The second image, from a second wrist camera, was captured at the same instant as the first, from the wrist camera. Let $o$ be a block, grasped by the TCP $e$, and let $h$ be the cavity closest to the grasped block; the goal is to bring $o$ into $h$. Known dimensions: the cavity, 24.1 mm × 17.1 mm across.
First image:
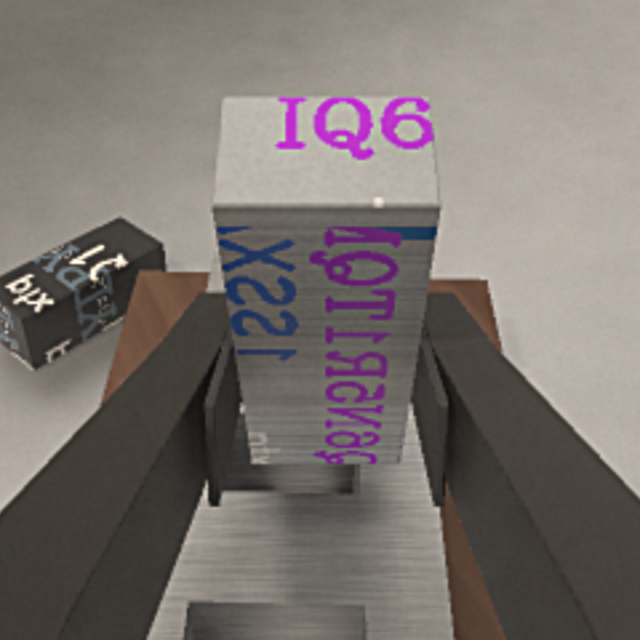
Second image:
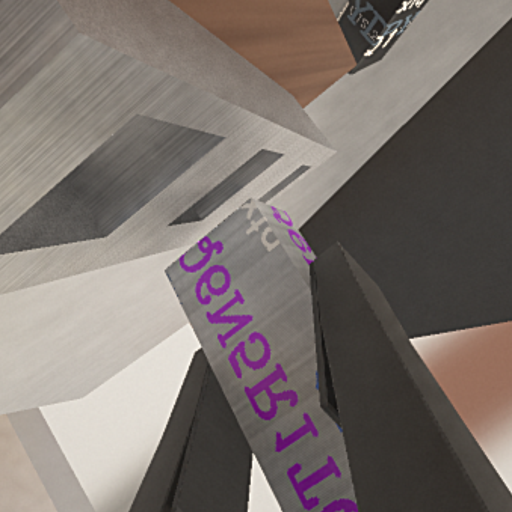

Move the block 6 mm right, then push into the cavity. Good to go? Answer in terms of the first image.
No. That move goes the wrong way. Swing the block's rear end 16 degrees away from the camera, pivoting on its leading end. Shift the block 6 mm left. Then guide it straight in.
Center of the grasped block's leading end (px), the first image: x=326, y=419
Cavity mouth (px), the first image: x=286, y=451
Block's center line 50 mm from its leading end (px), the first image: x=326, y=214
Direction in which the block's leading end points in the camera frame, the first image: [0.00, 0.59, 0.81]
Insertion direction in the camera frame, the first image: [-0.02, 0.79, 0.62]
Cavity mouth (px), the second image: x=229, y=188
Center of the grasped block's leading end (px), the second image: x=227, y=238
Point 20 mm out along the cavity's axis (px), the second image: x=287, y=269
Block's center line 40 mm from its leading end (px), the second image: x=339, y=432
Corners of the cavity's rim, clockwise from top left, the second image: x=166, y=226, x=262, y=148, x=284, y=154, x=202, y=220
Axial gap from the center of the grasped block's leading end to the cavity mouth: 8 mm
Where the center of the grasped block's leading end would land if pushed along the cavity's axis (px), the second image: x=205, y=207
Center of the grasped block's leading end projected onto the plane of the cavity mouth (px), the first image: x=325, y=452
